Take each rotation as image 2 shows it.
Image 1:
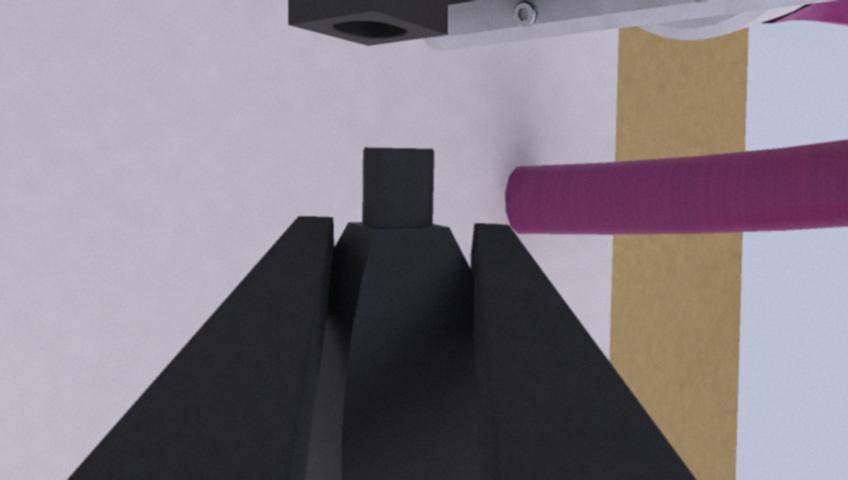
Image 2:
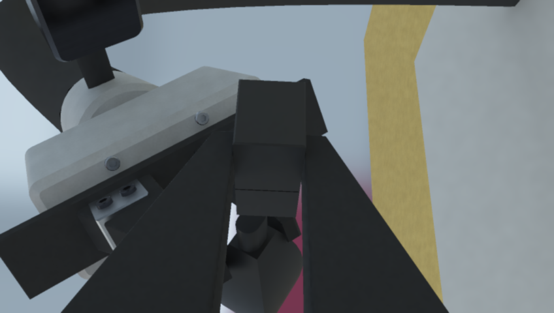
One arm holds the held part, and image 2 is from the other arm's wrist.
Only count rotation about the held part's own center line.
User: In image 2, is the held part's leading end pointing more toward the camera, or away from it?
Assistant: toward

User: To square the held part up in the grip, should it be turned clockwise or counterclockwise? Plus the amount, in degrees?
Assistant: 25° clockwise

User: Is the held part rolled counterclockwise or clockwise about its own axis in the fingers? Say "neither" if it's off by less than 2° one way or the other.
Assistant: counterclockwise
